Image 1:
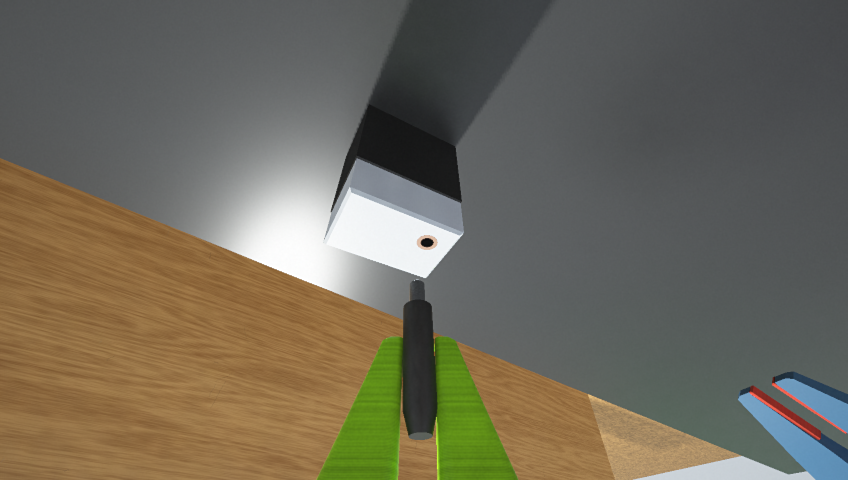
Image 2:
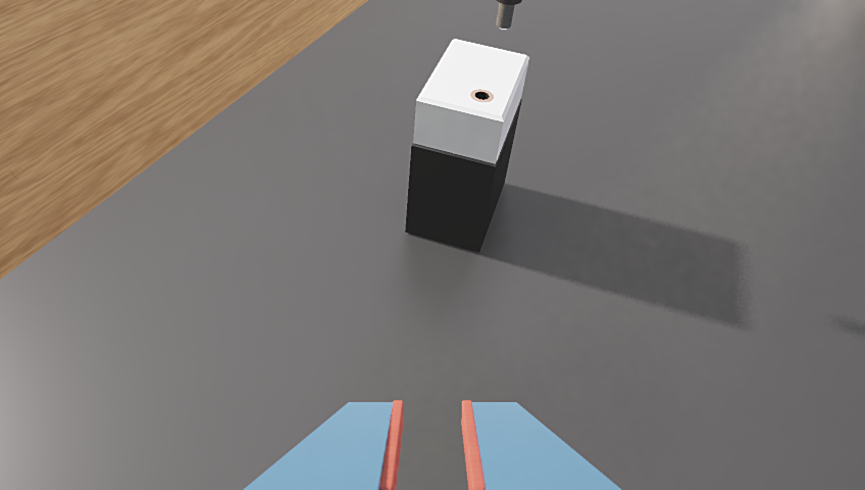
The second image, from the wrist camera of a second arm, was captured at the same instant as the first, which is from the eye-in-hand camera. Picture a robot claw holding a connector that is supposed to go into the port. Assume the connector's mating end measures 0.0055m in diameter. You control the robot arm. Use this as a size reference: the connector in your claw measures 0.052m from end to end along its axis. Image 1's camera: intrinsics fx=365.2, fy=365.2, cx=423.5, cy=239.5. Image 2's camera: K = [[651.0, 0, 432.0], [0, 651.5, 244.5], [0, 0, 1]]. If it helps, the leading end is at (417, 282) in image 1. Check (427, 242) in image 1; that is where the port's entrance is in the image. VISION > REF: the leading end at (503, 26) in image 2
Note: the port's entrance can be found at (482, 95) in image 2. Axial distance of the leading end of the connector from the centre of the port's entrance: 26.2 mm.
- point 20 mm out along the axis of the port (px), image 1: (427, 278)
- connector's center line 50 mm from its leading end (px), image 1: (420, 428)
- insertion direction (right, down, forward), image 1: [0.00, -0.70, 0.71]
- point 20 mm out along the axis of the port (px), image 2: (489, 48)
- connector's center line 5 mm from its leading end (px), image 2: (505, 14)
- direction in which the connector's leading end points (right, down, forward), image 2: [-0.08, 0.67, 0.74]
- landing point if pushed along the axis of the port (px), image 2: (492, 89)
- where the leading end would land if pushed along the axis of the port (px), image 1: (417, 233)
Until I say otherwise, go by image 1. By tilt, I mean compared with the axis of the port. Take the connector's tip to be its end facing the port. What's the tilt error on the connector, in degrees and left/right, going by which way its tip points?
2° left
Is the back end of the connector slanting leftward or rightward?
It slants rightward.
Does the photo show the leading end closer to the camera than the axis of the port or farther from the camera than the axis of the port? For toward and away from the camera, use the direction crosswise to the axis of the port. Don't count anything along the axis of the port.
closer
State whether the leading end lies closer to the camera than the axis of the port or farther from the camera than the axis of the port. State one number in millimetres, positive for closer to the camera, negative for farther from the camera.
5
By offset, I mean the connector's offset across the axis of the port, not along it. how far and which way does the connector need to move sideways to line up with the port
4 mm right
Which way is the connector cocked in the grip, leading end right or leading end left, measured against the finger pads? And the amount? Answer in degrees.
left, 2°
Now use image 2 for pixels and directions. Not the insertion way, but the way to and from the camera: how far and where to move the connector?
5 mm closer to the camera
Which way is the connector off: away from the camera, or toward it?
away
